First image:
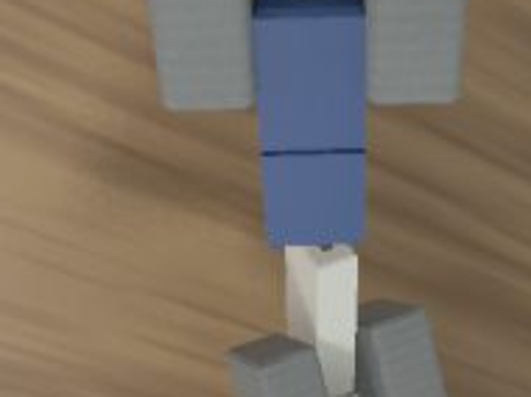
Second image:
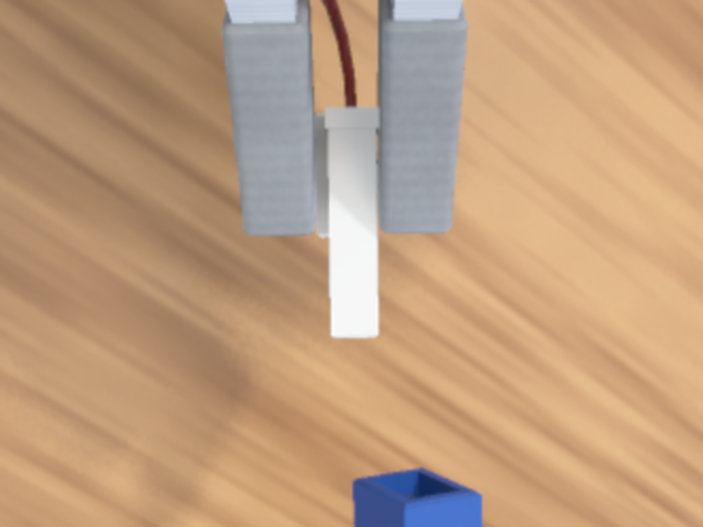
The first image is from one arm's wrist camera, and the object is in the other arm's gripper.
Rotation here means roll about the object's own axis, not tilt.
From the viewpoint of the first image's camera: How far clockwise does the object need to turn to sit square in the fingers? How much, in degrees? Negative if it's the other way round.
0
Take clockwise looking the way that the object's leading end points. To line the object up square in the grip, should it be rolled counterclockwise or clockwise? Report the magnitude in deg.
0 degrees
